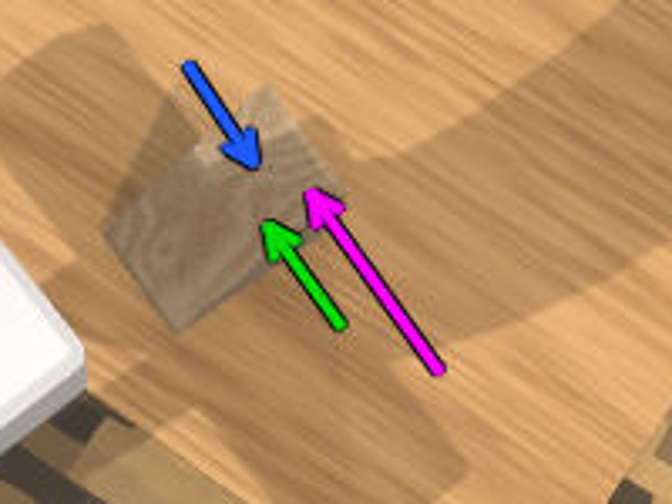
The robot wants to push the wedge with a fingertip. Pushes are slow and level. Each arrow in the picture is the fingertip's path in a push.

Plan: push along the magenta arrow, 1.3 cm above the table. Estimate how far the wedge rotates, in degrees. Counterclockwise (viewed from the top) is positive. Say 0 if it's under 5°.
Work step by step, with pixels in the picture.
The push goes from (438, 370) to (312, 194).
In the picture, it goes mostly up.
The center of mass is at (241, 203).
The push's line passes right of the center of mass.
Pushing up, right of the center of mass, turns it counterclockwise.
Answer: 28
